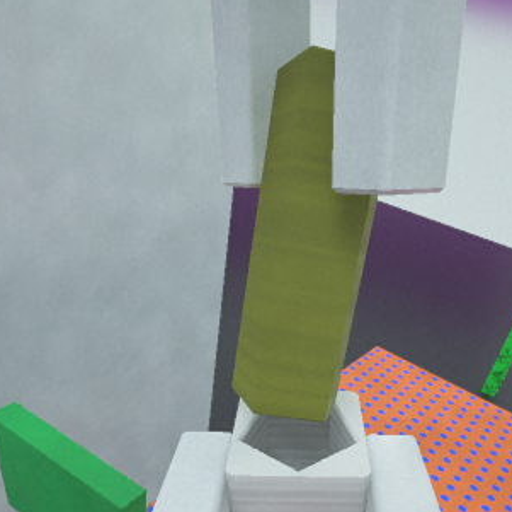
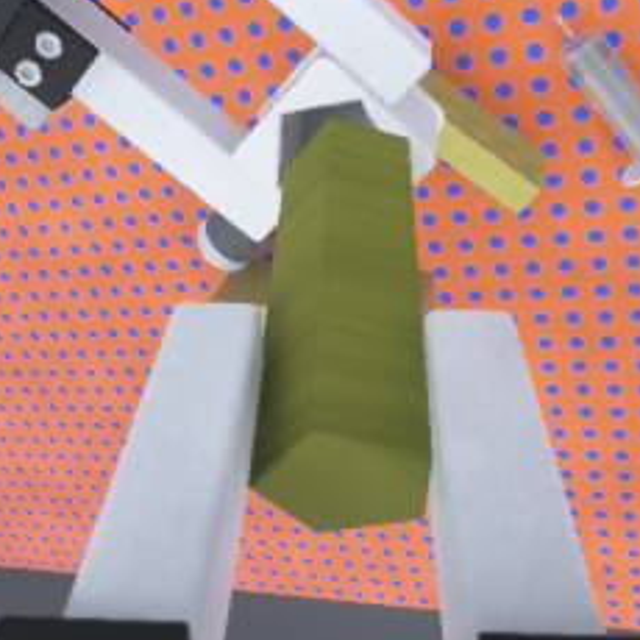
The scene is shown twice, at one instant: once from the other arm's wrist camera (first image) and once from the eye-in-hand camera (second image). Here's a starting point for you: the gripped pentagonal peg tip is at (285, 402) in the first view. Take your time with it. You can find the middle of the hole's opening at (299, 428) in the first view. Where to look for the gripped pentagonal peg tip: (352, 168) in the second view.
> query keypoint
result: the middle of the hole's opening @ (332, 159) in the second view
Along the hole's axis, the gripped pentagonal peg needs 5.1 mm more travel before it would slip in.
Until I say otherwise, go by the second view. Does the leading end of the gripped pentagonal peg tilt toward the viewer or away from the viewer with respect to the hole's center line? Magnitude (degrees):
Toward, 15°
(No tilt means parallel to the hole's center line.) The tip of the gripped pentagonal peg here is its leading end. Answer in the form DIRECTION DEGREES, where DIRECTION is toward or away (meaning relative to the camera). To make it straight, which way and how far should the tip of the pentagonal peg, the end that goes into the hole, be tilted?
away 15
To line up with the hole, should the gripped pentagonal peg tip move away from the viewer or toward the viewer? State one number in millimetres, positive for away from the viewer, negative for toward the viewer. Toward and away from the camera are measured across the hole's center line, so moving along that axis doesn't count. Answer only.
1.9
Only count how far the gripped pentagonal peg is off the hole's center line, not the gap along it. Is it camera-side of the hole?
Yes.
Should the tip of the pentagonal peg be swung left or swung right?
It should be swung right.
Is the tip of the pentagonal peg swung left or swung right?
It's swung left.
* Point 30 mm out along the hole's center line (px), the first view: (300, 314)
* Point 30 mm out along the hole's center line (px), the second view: (307, 217)
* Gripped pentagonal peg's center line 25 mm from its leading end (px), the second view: (350, 253)
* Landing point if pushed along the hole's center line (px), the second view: (355, 159)
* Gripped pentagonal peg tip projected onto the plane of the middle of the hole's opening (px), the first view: (285, 419)
